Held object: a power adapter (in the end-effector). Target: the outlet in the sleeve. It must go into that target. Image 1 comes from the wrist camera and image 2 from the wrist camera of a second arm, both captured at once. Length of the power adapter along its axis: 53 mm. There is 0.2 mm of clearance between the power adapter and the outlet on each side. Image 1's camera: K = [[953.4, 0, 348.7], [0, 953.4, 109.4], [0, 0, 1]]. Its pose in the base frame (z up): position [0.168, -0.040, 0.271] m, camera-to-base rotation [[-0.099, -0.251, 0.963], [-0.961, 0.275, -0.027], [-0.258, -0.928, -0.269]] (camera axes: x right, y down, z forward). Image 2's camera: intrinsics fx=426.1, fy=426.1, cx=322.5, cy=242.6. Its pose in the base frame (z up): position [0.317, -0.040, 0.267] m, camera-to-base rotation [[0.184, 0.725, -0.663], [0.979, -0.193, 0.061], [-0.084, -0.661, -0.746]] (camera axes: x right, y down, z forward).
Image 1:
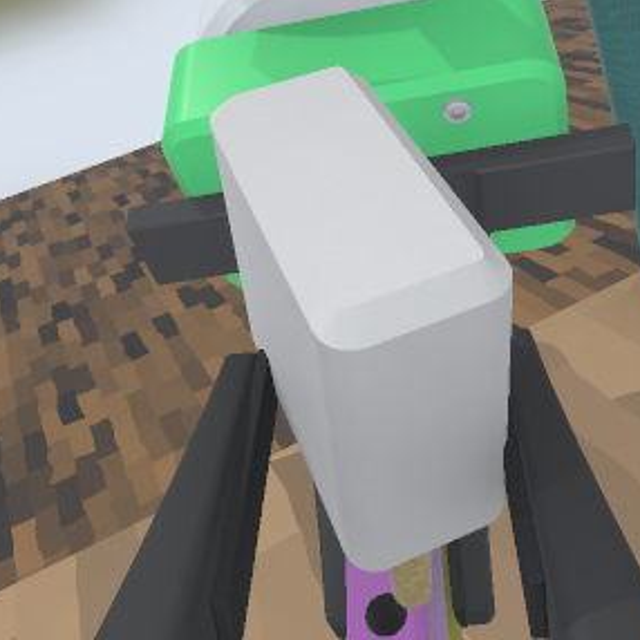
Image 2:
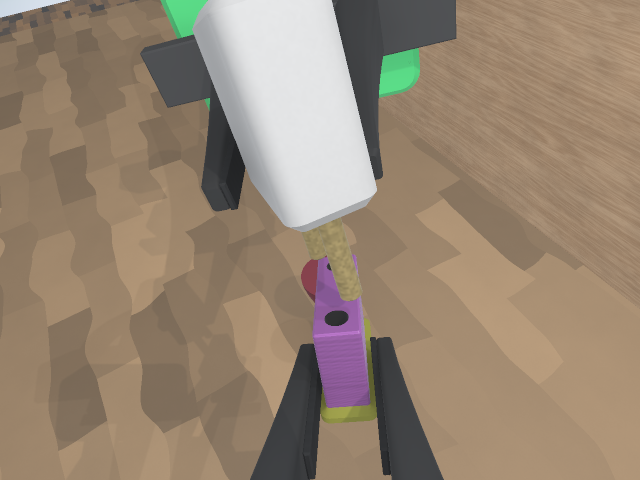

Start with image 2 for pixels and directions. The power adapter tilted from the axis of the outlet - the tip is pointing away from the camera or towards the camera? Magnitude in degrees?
1° towards
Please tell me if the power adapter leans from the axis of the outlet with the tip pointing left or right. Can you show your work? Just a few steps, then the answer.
Tip at [334, 273]
50 mm back along its center line: [249, 12]
If it were straight, that would be at [292, 1]
The difference has a component of 44.7 px left
At about 6.52 px/mm, that's 44.7 / 6.52 = 6.9 mm
Its rear end leans asin(6.9 / 50) = 8° that way, so its tip points right
Final answer: right
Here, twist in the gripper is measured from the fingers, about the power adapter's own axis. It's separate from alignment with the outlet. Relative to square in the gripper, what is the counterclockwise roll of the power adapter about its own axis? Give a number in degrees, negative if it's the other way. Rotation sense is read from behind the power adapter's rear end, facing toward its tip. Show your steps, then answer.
Across its tip, its midline runs from [325, 278] to [343, 269]
Square in the fingers, that would run from [324, 276] to [343, 271]
So it's rolled about 22° counterclockwise
Final answer: +22
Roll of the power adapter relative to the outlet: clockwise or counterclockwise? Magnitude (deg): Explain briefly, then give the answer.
Across its tip, its midline runs from [325, 278] to [343, 269]
Matched to the outlet, that would run from [324, 276] to [343, 271]
So it's rolled about 22° counterclockwise
Final answer: 22° counterclockwise
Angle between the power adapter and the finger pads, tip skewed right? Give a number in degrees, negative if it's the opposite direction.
+3
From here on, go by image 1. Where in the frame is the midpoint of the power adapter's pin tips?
[377, 516]
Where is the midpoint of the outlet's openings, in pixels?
[383, 533]
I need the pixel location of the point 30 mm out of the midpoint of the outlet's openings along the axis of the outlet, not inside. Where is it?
[326, 374]
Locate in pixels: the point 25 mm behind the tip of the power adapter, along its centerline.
[363, 379]
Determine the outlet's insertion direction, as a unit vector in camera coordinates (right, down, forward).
[0.21, 0.79, 0.57]
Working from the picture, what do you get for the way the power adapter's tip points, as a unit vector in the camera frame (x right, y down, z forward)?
[0.07, 0.81, 0.59]
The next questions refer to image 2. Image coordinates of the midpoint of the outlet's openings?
[336, 289]
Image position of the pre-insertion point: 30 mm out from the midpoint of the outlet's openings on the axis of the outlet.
[315, 153]
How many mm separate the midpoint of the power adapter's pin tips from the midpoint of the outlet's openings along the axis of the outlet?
3.9 mm
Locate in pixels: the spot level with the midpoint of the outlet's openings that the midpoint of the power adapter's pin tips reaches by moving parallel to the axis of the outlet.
[336, 289]
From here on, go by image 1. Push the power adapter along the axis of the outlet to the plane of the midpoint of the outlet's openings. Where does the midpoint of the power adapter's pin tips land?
[383, 534]
